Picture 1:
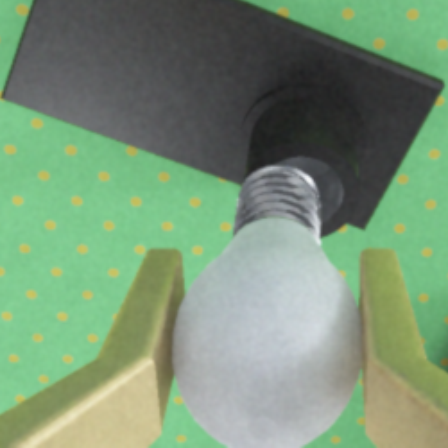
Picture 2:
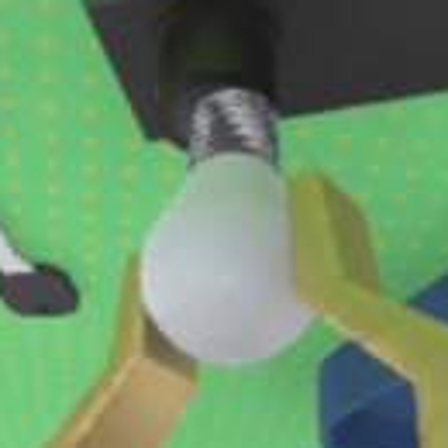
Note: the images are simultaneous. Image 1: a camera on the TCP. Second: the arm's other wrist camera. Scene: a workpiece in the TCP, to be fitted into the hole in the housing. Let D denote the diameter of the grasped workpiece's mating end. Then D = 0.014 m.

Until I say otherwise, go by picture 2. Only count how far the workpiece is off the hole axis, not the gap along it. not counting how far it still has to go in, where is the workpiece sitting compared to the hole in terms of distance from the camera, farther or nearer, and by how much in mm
nearer, 1.7 mm
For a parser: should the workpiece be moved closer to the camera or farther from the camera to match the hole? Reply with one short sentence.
It should be moved farther from the camera.
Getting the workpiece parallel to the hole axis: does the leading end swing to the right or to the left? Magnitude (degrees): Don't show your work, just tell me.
0°
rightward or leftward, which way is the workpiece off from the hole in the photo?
rightward
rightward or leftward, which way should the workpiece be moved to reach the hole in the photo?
leftward
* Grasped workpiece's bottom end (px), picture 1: [279, 197]
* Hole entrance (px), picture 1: [301, 192]
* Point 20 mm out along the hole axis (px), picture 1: [297, 278]
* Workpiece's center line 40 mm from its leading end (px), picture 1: [263, 413]
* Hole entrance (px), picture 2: [214, 116]
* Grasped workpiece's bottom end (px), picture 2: [235, 118]
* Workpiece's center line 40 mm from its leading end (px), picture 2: [230, 339]
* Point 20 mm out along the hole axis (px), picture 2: [211, 212]
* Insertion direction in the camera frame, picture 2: [0.00, -0.72, 0.69]
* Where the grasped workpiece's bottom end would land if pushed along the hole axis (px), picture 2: [235, 109]
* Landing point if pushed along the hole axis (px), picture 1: [279, 189]
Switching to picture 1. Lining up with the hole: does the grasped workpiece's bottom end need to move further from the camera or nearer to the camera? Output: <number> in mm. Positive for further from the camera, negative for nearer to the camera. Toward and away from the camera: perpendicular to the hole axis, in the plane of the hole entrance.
0.5
